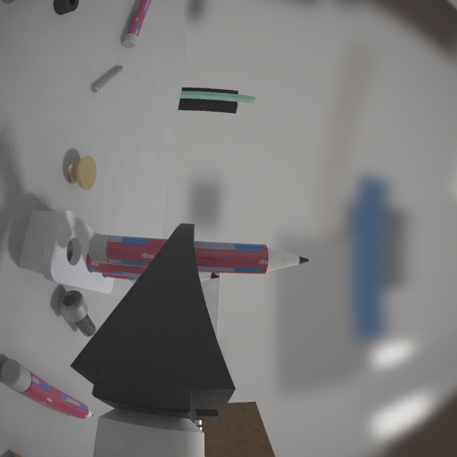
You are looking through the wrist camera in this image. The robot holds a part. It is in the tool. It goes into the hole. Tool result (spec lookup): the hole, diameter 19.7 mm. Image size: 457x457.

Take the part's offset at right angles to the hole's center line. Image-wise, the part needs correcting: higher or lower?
Lower
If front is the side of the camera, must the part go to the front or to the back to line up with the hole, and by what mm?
To the back, 7.4 mm.
